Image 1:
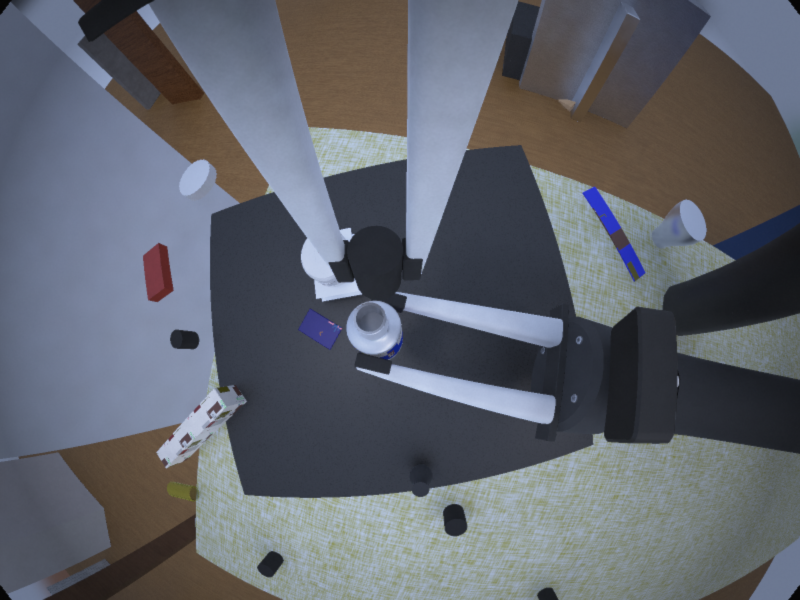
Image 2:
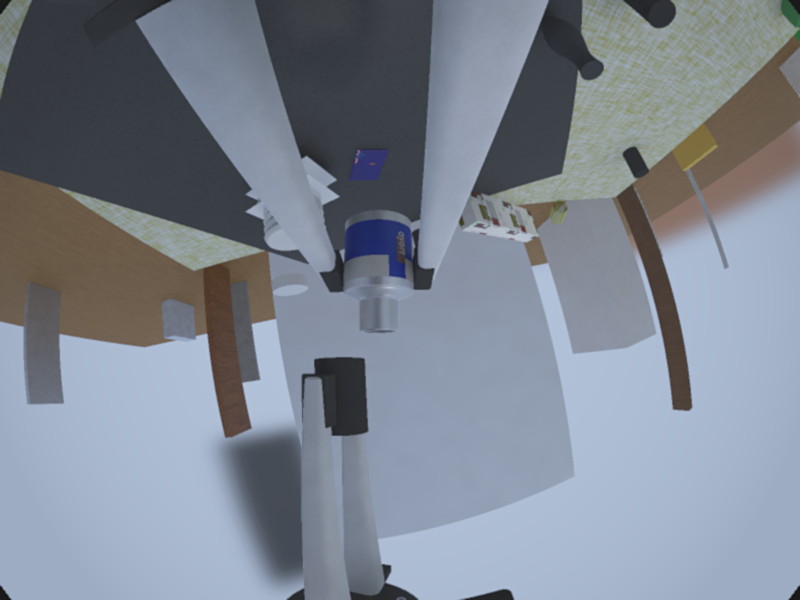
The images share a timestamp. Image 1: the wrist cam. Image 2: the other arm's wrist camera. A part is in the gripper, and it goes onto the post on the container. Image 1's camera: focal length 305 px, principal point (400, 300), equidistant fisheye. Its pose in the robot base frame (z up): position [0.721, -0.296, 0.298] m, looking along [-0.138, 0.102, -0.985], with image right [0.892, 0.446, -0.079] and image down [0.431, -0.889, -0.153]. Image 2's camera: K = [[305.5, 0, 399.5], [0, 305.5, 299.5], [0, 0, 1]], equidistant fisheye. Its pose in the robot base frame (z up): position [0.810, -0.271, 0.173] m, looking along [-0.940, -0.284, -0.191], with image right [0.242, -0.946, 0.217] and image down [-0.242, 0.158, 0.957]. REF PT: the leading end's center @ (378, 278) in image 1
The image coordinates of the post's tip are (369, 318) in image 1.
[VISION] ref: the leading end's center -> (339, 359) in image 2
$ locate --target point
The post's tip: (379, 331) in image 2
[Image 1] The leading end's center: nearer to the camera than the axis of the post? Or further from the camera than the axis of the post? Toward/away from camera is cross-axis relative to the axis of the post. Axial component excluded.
further

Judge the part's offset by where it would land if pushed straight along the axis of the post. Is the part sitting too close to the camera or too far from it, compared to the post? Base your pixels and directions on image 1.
Too far

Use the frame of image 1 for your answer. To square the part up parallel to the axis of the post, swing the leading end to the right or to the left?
right

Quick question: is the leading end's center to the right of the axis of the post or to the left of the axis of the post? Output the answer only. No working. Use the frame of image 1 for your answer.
right

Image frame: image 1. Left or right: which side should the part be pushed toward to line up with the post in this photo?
left

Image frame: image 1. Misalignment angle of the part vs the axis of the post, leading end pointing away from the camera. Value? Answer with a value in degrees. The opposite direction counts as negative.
3.1
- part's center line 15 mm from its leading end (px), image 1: (376, 265)
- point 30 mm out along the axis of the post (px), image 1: (358, 295)
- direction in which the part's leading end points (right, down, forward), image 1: [-0.02, 0.30, 0.95]
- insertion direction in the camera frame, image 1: [0.04, 0.33, 0.94]
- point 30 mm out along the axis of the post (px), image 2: (381, 407)
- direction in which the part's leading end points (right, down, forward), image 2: [-0.05, -0.97, 0.26]
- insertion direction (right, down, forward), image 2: [-0.03, -0.98, 0.20]
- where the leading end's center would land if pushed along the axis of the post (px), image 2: (339, 331)
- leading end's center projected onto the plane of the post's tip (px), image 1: (380, 287)

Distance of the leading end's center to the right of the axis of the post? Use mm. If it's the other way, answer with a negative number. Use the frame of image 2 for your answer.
-15.7

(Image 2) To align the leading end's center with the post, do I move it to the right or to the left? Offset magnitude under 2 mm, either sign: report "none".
right
